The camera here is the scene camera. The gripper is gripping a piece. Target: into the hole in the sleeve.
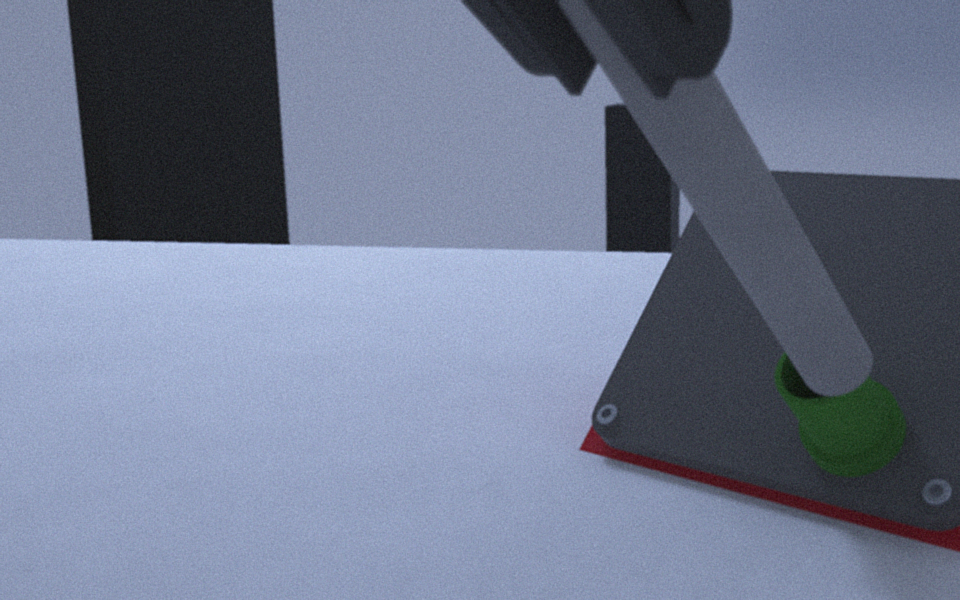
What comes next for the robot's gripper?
Move the piece 3.8 mm left and 3.7 mm to the far side. Then guide it straight in.
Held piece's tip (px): (837, 365)
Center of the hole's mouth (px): (815, 368)
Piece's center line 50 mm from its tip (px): (737, 200)
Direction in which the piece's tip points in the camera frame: [0.52, 0.56, 0.64]
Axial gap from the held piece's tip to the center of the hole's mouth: 2.4 mm
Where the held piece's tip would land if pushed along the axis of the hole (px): (841, 372)
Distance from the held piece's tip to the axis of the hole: 5.3 mm
